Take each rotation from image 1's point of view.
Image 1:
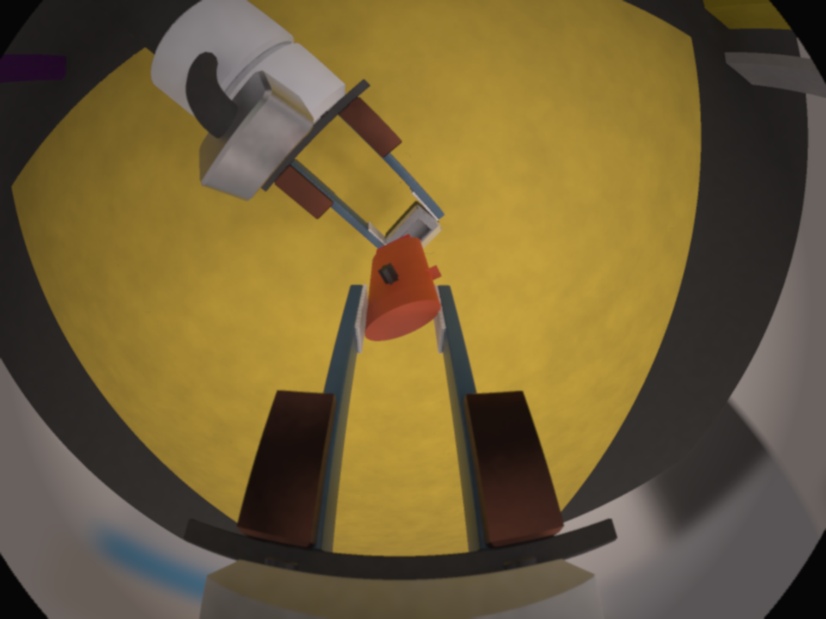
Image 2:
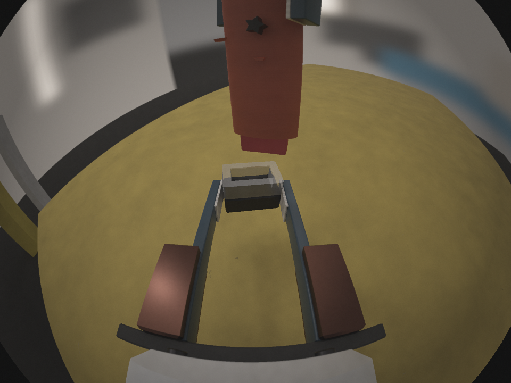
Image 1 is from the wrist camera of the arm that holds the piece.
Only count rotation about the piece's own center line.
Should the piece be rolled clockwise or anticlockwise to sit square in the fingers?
Clockwise
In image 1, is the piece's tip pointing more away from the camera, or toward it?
Away
